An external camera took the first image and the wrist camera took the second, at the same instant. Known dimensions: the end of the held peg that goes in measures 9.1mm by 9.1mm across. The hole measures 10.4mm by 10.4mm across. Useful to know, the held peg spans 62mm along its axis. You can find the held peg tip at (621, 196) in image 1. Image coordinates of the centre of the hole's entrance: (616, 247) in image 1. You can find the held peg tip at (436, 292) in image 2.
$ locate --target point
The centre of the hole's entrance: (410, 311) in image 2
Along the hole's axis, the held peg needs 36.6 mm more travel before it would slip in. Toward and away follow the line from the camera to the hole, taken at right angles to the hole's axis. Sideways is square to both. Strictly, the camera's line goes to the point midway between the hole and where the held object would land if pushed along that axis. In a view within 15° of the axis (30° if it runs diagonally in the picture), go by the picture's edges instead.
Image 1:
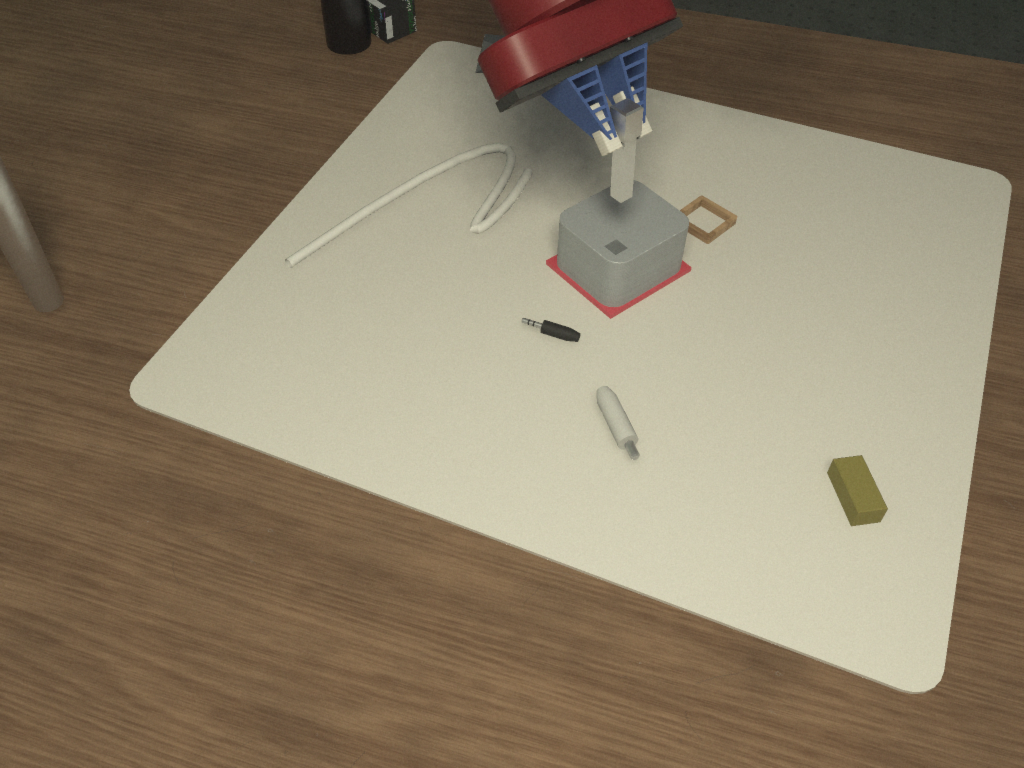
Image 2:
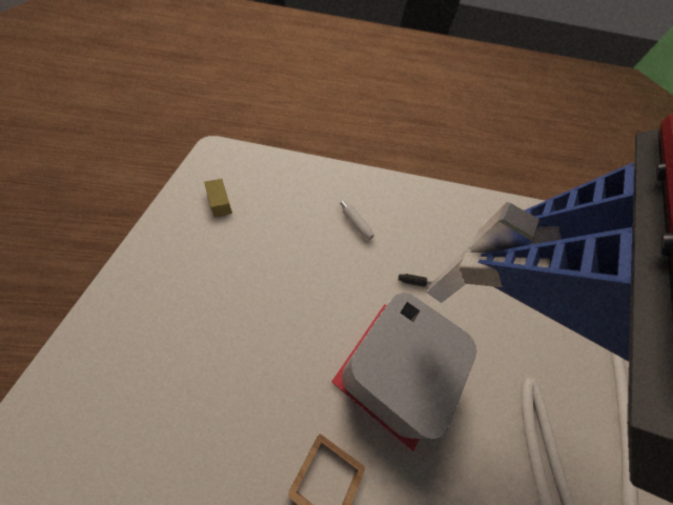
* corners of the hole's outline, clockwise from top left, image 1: (604, 246), (616, 239), (628, 248), (615, 255)
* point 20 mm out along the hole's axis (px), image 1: (619, 222)
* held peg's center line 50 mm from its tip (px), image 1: (625, 124)
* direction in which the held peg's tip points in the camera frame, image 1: [0.04, 0.66, 0.75]
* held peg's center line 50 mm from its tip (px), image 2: (499, 238)
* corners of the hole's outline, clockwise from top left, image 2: (406, 301), (420, 310), (413, 322), (399, 312)
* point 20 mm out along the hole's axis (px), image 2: (422, 299)
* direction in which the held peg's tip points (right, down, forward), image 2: [-0.17, 0.55, 0.81]
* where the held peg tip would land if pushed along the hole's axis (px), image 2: (412, 315)
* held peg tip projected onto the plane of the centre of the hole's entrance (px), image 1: (615, 243)
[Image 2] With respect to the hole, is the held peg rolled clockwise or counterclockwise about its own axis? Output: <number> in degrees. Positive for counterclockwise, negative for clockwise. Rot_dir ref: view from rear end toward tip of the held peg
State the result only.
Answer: 0
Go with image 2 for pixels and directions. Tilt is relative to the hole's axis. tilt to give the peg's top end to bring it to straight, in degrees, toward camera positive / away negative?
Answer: +2°
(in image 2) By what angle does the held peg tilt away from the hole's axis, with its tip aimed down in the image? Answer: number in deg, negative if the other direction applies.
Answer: -2
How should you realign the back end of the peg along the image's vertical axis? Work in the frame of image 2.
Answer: Tilt it up
